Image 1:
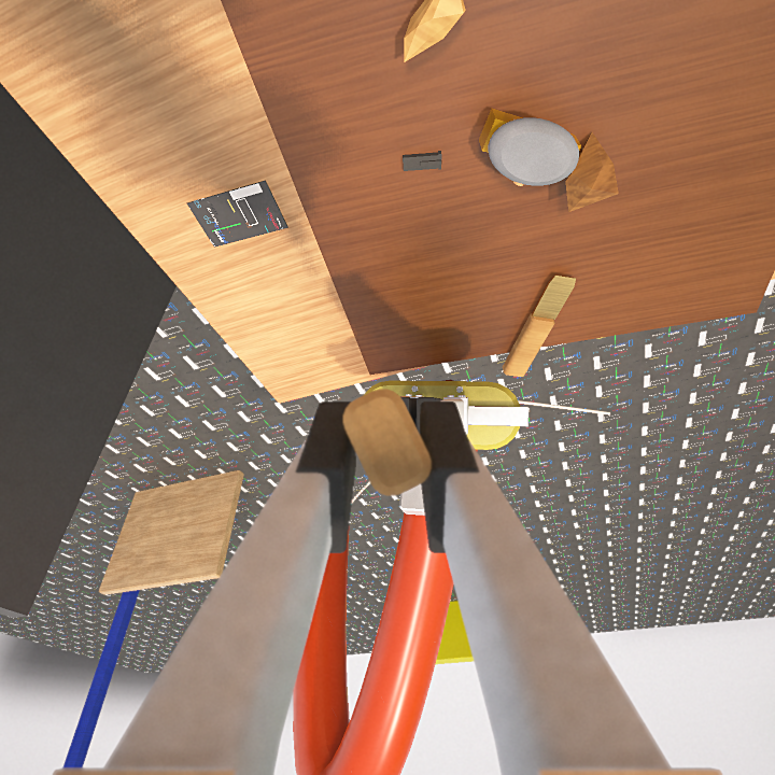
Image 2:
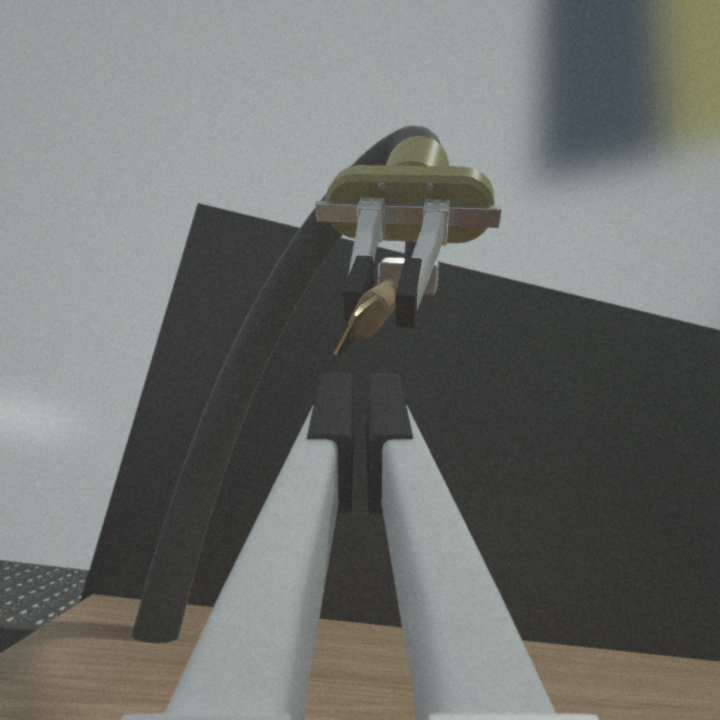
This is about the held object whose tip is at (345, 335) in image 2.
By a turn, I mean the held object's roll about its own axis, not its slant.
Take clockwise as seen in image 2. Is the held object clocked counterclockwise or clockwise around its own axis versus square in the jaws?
Clockwise
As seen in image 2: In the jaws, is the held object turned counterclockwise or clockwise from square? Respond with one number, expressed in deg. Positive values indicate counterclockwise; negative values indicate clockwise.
-26
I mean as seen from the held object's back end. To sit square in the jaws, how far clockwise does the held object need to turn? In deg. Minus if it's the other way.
26
